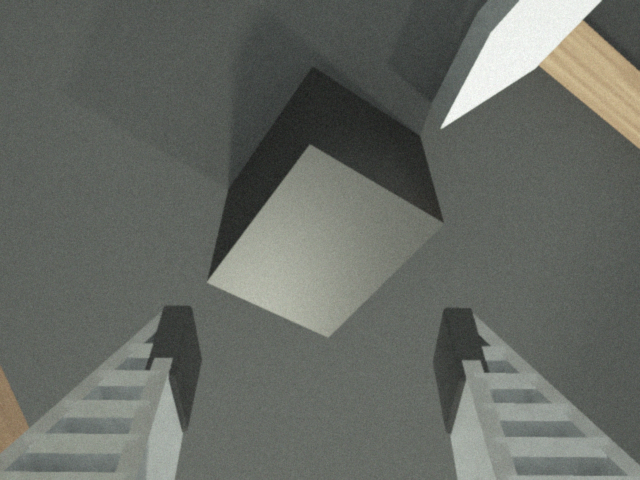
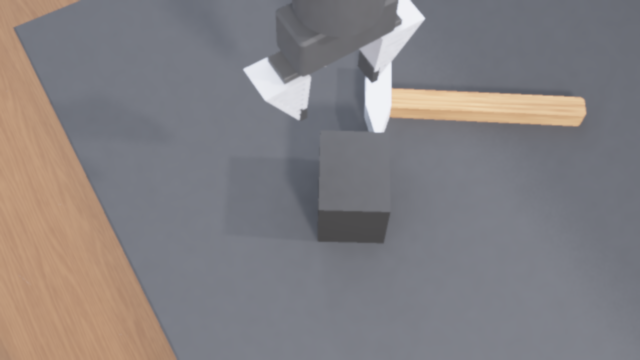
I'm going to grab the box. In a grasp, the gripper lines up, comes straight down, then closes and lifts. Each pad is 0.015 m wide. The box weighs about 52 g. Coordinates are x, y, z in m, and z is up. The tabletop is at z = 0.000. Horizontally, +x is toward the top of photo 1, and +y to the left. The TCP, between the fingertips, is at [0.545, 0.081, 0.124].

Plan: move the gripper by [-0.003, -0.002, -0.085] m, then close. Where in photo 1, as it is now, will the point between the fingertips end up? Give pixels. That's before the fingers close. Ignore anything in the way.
[323, 148]

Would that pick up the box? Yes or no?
No

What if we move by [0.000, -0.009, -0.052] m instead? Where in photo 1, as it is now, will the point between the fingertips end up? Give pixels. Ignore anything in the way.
[350, 197]

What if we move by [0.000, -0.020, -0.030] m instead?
[397, 247]

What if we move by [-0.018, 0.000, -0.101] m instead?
[319, 163]

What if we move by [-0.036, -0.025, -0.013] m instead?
[408, 385]

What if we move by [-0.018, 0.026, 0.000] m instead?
[207, 386]

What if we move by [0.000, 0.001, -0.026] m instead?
[313, 255]

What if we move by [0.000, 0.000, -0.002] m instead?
[317, 328]
